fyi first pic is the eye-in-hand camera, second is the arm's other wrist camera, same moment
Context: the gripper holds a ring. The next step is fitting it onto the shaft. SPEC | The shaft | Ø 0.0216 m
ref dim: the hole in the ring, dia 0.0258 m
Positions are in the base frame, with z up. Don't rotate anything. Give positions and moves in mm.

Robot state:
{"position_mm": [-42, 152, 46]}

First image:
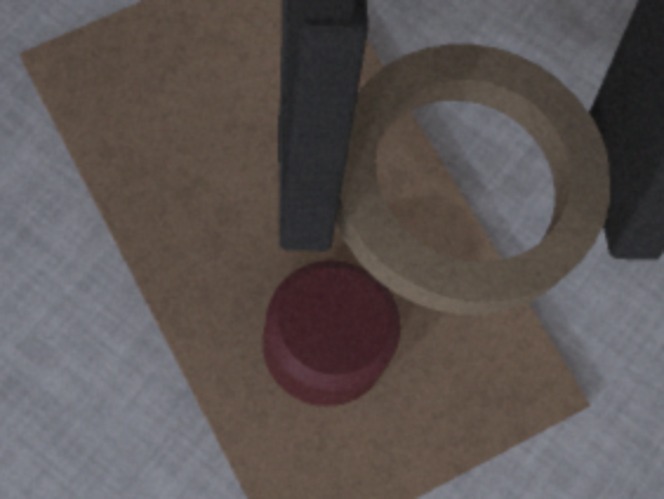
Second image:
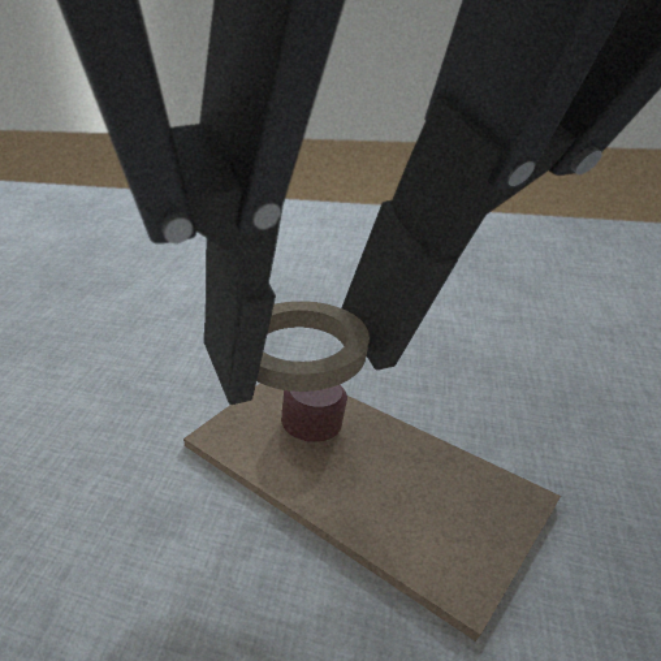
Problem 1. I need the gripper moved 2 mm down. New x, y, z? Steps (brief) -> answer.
Now at [-42, 152, 46]
Move by [0, 0, -2]
x: -42 + 0 = -42
y: 152 + 0 = 152
z: 46 - 2 = 44
So: [-42, 152, 44]
